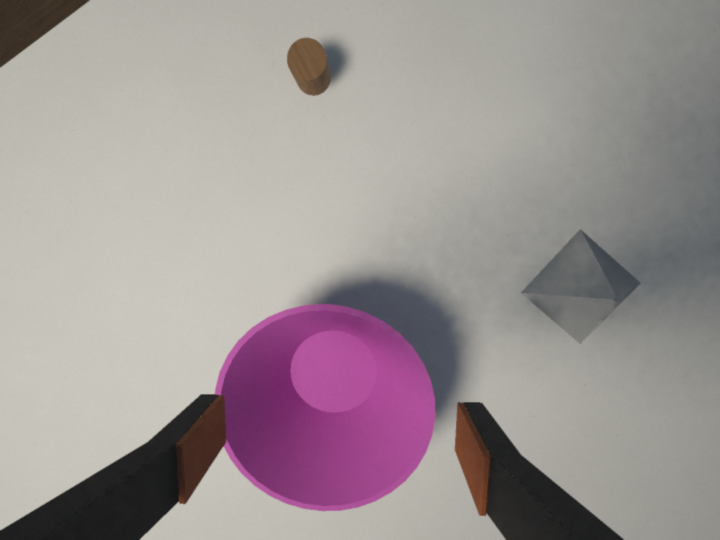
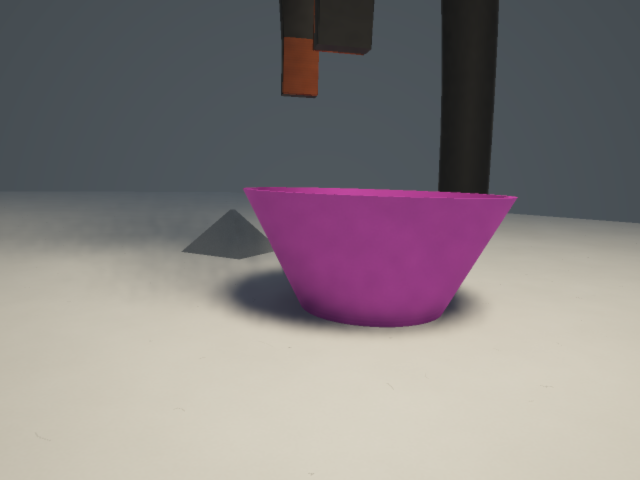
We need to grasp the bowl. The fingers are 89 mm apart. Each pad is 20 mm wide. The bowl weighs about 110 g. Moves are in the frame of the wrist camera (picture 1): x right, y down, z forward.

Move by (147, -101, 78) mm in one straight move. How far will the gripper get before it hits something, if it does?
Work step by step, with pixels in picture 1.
Path of the gripper's tip: (339, 422) to (584, 202)
Height above the table: 107 mm to 12 mm
Nothing is in the way.
Answer: All the way
